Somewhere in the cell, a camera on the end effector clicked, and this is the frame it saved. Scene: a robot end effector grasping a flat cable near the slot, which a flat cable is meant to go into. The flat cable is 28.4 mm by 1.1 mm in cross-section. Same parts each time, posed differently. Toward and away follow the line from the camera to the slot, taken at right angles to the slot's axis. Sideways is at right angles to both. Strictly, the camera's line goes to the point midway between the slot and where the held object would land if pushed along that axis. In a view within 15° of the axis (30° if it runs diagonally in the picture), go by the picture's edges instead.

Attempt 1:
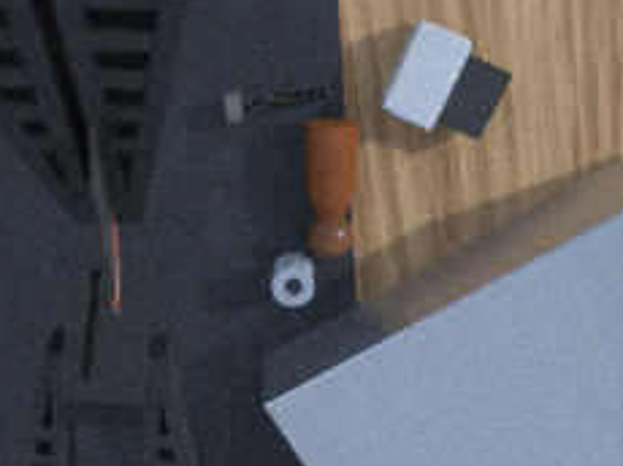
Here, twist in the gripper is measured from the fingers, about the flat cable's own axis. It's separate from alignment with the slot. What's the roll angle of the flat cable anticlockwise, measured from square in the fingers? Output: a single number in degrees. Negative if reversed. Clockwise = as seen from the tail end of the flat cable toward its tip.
+5

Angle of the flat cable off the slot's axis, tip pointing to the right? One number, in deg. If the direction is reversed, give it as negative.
+2

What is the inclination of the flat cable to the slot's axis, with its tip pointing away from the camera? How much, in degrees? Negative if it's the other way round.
+10

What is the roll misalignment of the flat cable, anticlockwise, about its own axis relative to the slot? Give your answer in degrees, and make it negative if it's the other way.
+6

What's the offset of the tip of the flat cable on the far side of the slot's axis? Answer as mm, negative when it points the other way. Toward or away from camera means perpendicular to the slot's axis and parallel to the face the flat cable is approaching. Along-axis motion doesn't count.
+0.9
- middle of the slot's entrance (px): (90, 321)
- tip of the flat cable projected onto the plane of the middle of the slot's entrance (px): (121, 314)

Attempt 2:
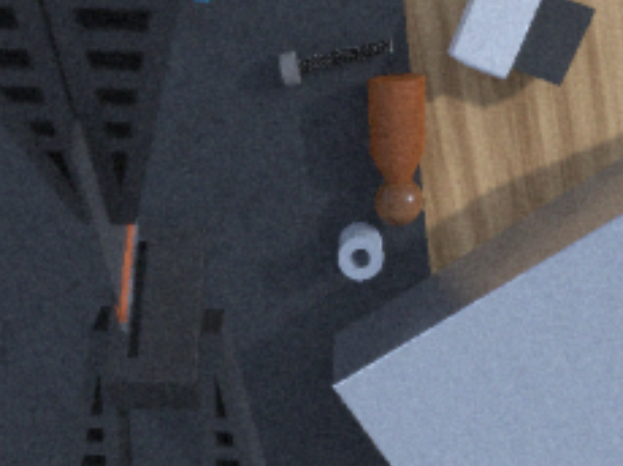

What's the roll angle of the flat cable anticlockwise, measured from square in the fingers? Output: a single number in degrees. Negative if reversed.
0

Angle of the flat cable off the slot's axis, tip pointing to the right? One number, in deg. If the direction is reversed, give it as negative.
0

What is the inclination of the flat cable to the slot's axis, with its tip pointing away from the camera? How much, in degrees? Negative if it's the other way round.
0

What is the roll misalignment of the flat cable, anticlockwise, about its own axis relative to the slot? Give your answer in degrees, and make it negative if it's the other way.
0

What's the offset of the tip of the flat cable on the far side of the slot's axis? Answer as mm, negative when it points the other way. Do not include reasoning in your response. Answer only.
0.0
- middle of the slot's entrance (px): (137, 296)
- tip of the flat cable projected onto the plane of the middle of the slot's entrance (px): (137, 296)

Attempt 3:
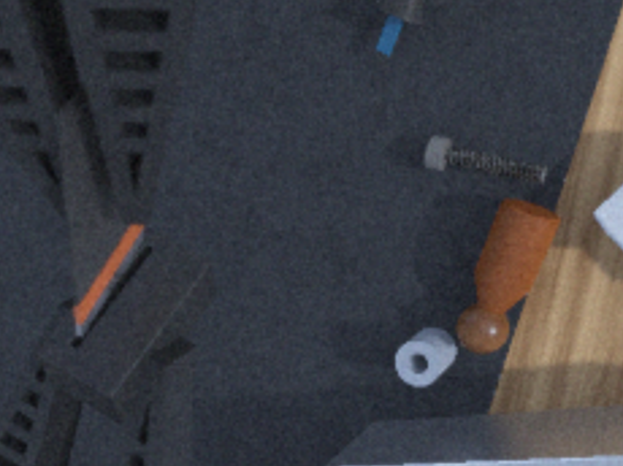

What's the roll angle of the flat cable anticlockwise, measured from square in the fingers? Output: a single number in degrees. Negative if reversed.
-20

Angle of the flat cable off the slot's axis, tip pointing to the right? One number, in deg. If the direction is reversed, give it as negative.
-9

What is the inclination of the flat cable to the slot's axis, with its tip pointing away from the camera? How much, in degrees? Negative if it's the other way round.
-6

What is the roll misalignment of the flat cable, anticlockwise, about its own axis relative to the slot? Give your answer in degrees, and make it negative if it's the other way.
+9

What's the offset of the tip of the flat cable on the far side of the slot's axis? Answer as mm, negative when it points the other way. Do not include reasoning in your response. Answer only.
-3.5
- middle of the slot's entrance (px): (112, 294)
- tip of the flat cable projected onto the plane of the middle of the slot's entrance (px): (117, 307)

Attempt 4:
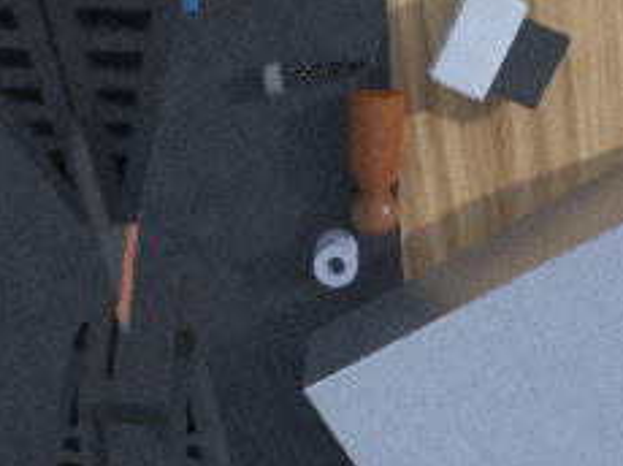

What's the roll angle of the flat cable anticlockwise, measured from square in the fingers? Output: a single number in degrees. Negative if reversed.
0

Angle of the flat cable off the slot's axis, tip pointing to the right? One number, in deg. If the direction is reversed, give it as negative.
+1

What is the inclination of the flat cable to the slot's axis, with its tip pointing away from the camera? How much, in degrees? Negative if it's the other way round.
-4

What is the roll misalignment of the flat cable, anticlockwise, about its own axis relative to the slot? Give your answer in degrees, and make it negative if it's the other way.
+1
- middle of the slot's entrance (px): (114, 319)
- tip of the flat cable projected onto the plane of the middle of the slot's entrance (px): (140, 315)

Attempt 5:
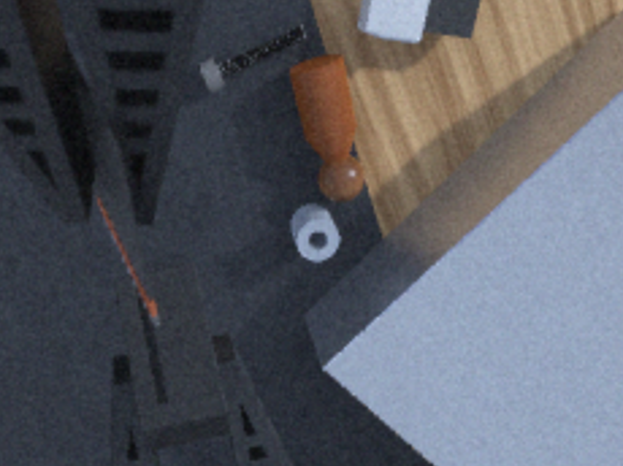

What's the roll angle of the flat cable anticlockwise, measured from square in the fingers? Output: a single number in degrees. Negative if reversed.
+27

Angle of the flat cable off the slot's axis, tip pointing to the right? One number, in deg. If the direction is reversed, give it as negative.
-2

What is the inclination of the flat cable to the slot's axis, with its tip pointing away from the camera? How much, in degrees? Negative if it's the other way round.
-3

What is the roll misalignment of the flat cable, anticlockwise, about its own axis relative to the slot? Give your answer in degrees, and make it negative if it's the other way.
+13

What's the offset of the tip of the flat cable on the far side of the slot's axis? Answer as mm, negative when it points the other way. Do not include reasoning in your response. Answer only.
+7.3
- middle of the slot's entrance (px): (150, 343)
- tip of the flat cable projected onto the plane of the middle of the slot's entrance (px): (144, 315)

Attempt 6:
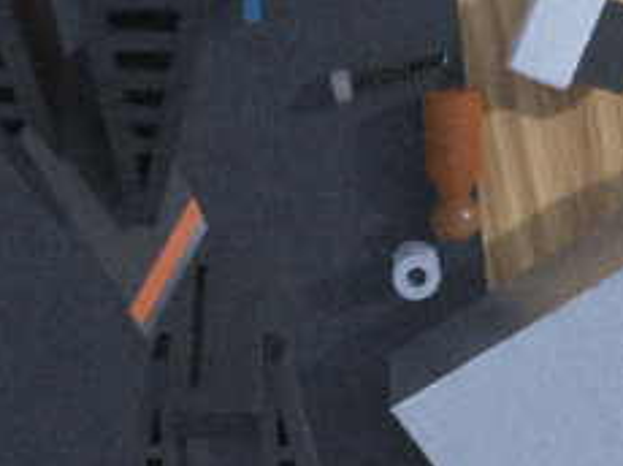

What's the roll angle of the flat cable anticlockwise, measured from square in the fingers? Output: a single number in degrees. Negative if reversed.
-23

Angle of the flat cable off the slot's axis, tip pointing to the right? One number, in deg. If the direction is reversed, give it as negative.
+9

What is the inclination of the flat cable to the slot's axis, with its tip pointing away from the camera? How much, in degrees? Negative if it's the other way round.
-7

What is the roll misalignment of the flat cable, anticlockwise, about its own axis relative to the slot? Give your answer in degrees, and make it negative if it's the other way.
-22

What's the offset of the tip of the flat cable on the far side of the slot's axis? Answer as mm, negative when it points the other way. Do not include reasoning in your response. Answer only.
+5.8
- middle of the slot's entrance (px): (197, 323)
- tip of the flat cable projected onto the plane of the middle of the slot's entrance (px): (181, 303)

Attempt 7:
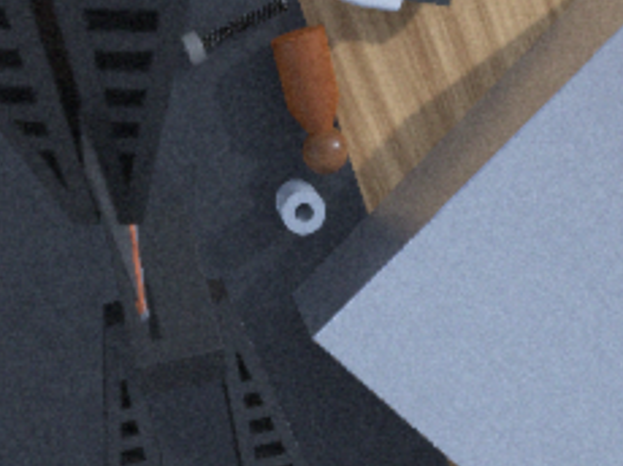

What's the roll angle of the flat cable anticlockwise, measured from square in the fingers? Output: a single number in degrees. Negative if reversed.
+10

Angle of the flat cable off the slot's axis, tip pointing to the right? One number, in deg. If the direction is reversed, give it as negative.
+3

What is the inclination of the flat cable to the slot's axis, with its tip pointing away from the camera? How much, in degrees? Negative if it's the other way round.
+5

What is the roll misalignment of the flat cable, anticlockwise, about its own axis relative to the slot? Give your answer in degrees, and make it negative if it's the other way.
-6

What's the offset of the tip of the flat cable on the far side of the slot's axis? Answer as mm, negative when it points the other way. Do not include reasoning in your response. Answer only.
-2.3
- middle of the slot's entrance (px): (142, 282)
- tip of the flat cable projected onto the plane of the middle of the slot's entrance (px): (145, 291)

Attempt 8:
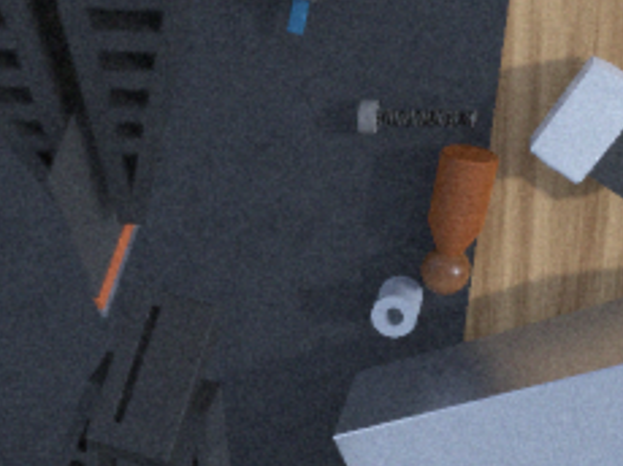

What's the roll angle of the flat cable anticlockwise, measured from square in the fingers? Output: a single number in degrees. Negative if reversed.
-15

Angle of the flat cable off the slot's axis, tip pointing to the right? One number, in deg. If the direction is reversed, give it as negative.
-1

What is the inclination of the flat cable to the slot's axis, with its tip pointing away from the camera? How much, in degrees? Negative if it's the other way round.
+1

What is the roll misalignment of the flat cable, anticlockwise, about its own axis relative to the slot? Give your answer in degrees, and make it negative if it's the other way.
0

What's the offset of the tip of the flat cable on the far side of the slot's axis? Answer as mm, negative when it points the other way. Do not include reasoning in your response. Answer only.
+15.5
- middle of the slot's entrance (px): (136, 362)
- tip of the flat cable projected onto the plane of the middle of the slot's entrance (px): (138, 295)
